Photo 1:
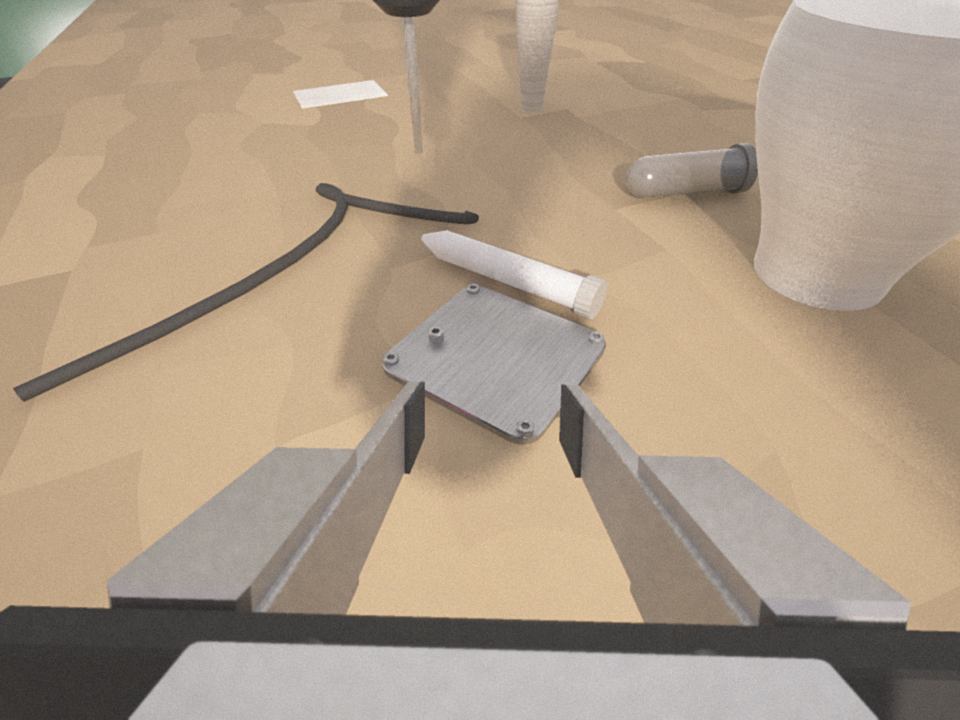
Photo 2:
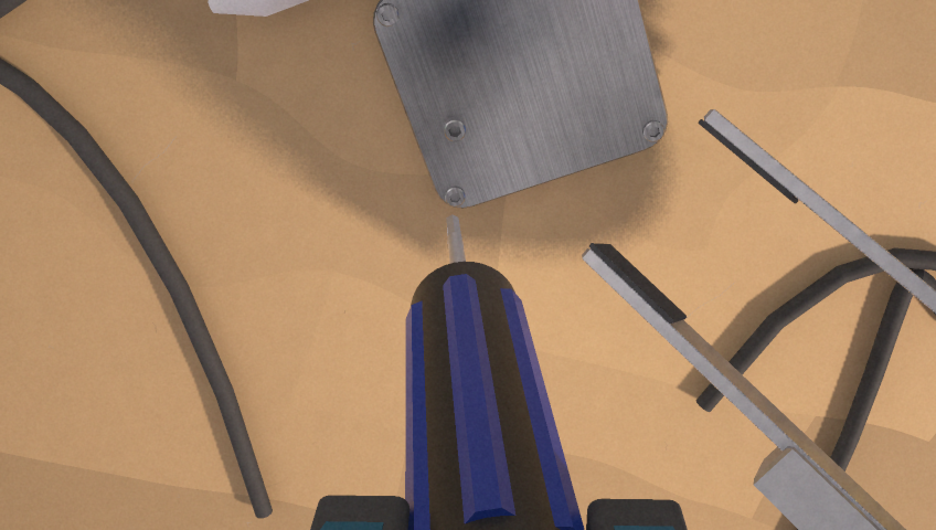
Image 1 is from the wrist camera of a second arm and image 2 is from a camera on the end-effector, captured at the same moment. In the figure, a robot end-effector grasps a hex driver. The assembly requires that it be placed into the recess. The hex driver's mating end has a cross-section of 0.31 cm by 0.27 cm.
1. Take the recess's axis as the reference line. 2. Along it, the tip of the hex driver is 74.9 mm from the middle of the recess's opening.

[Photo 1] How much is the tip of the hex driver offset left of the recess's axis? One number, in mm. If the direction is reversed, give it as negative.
-0.3
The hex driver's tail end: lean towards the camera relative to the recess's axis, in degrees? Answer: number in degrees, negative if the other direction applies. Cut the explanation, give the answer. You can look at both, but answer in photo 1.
+3.1
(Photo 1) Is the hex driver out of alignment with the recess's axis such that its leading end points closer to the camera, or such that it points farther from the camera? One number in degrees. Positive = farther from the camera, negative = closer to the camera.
+3.1
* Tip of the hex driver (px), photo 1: [418, 152]
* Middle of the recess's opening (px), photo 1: [435, 330]
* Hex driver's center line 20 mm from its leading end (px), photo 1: [413, 85]
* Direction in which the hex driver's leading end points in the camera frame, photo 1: [-0.01, 0.69, 0.72]
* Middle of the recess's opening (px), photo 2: [454, 131]
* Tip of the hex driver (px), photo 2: [452, 220]
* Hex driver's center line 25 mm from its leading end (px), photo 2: [459, 269]
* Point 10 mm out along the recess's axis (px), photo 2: [454, 140]
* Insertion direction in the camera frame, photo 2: [-0.01, -0.41, 0.91]
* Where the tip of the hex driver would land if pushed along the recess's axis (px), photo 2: [454, 129]
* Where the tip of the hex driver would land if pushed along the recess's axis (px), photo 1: [436, 330]
